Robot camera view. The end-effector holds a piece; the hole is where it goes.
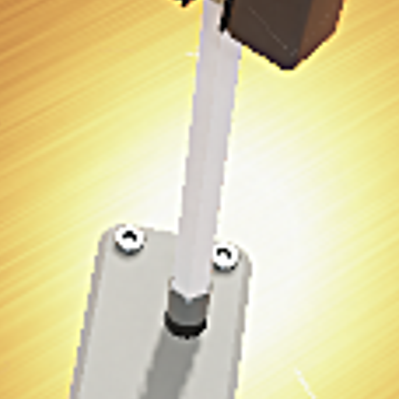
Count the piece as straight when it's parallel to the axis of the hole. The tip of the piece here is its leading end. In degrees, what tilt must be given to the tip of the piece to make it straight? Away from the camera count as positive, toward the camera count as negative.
-2°
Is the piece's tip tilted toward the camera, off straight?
No.
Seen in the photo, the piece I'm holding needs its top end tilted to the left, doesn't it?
No
